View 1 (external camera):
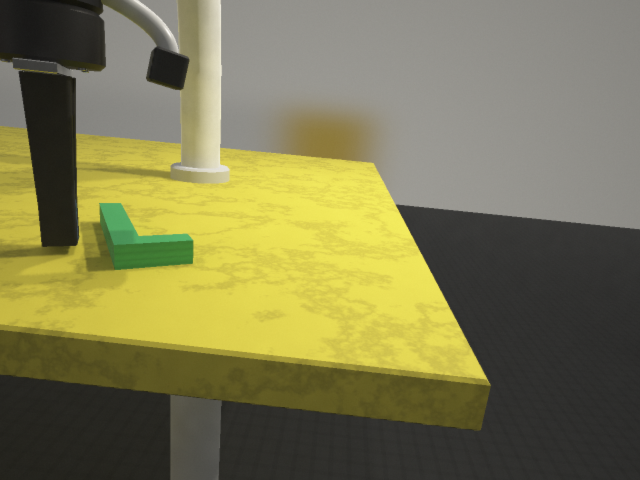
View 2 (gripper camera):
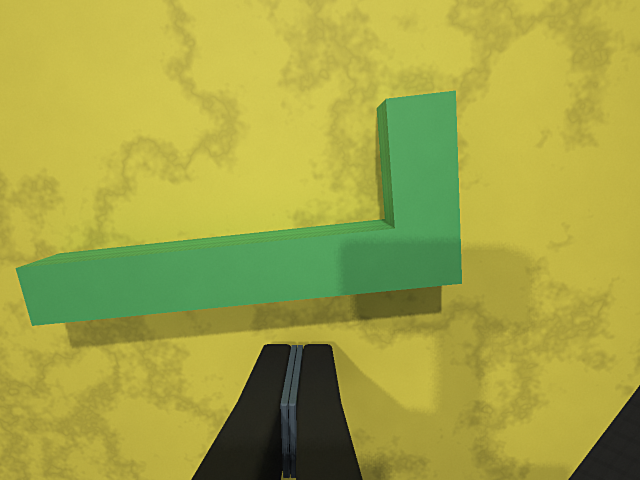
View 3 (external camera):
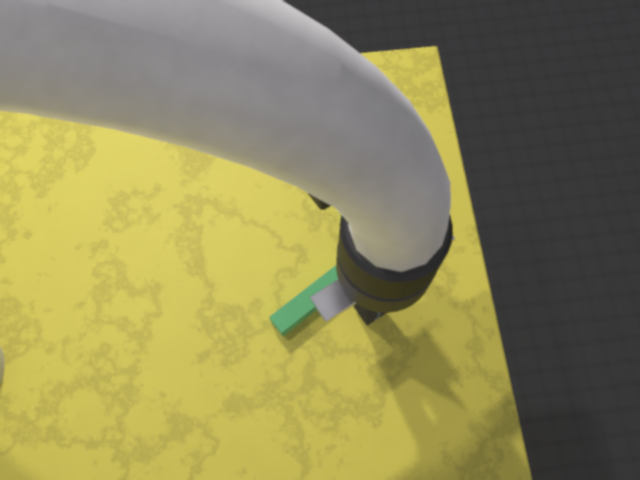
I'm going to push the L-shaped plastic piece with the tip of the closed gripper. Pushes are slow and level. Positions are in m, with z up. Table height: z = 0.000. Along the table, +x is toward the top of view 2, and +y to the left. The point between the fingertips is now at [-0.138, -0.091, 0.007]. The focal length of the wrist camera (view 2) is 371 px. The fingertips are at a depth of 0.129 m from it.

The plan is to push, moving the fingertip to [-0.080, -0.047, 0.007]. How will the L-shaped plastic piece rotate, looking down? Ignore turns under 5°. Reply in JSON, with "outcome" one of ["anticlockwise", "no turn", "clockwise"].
{"outcome": "clockwise"}

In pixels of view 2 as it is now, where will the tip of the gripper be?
[155, 208]

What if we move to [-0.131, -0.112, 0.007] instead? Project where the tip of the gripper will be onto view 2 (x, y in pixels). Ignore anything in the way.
[358, 356]

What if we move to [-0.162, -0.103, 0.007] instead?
[331, 435]

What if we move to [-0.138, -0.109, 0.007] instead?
[347, 374]

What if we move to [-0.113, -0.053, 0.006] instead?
[184, 305]

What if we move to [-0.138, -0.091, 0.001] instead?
[299, 366]
